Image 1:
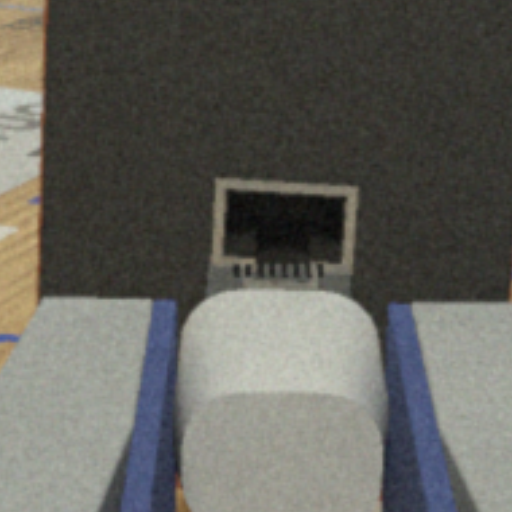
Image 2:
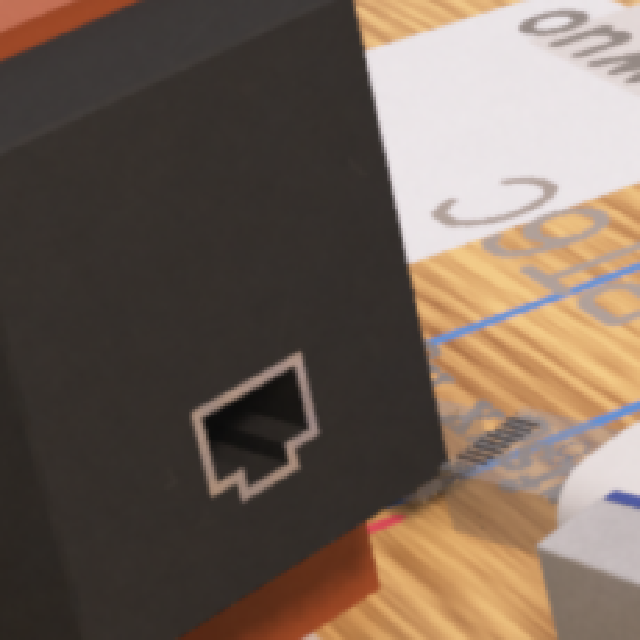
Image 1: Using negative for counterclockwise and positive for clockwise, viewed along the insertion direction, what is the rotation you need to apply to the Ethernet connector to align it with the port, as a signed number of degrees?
+2.5°

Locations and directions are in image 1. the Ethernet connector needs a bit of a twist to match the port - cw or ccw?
cw

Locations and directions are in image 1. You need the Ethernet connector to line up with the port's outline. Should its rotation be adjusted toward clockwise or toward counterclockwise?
It should be adjusted toward clockwise.

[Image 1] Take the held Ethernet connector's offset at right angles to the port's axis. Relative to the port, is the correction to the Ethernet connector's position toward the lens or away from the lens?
Away from the lens

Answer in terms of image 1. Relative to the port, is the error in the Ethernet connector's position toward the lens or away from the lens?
Toward the lens

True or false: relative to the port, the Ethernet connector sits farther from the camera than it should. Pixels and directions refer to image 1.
False
